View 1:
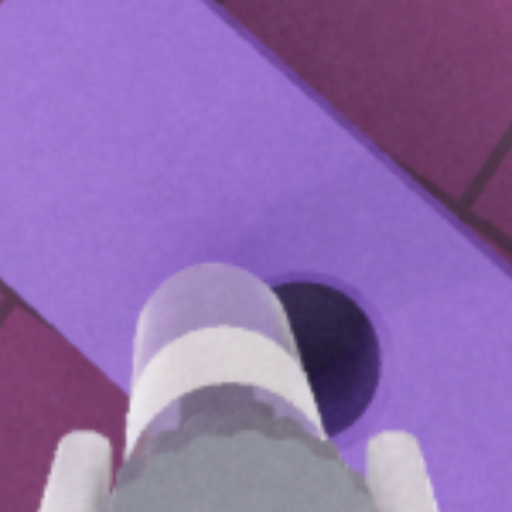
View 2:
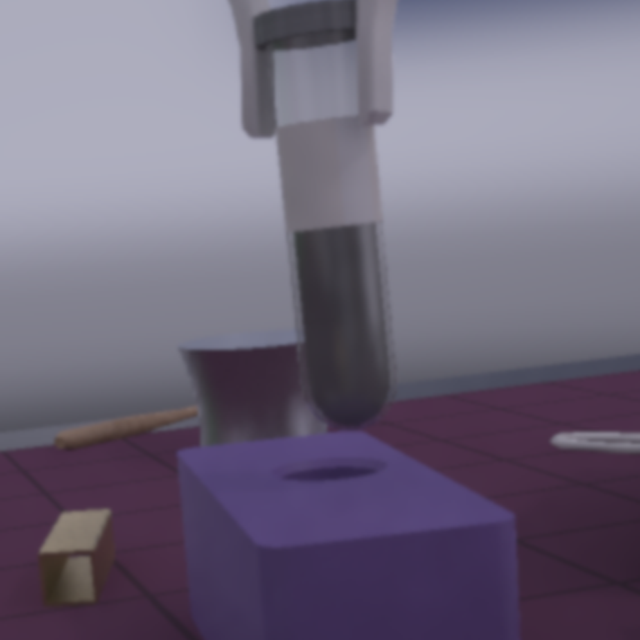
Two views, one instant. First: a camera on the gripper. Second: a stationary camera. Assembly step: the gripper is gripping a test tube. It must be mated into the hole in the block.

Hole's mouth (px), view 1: (303, 365)
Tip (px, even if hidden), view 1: (211, 324)
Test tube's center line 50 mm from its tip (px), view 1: (224, 447)
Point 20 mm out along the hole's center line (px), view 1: (309, 407)
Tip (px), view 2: (353, 428)
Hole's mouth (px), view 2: (328, 468)
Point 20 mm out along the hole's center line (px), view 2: (322, 378)
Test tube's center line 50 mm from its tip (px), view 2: (330, 186)
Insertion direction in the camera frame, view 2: [0.09, 0.98, 0.19]
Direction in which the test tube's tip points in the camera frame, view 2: [0.12, 0.98, 0.15]
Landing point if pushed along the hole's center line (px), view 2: (357, 479)
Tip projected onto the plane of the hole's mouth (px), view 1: (212, 306)

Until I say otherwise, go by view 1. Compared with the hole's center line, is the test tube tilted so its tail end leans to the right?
Yes

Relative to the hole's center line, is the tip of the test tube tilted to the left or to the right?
Left

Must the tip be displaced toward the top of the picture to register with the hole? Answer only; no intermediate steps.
No

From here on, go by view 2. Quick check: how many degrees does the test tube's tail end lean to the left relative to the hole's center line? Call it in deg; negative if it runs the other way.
2

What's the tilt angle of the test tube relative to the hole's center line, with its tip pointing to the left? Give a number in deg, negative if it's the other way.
-2
